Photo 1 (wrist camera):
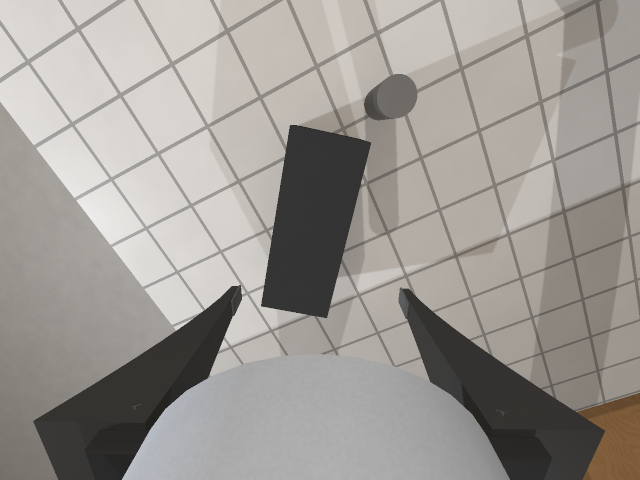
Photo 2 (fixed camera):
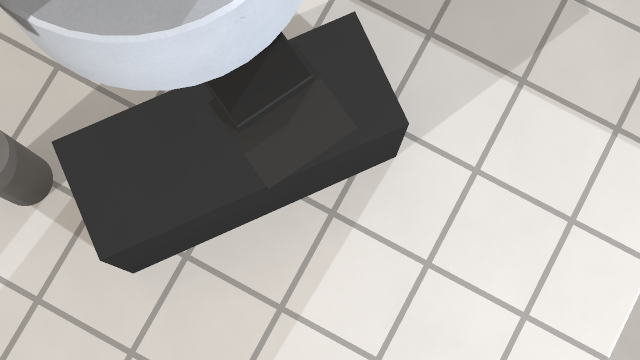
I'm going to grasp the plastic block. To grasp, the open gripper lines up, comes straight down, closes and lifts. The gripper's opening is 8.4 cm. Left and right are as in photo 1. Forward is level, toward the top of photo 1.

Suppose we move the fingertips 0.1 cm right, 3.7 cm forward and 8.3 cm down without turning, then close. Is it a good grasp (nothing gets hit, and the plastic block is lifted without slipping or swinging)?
No

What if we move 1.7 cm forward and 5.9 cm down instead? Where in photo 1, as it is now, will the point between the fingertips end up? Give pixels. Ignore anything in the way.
[320, 228]

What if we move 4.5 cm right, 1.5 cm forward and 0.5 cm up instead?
[409, 272]

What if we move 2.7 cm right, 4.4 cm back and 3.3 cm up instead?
[375, 409]

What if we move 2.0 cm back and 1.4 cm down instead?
[320, 310]

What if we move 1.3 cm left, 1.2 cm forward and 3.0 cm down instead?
[300, 250]

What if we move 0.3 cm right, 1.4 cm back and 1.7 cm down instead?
[324, 299]

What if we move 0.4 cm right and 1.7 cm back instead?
[327, 320]

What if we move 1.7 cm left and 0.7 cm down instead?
[289, 286]
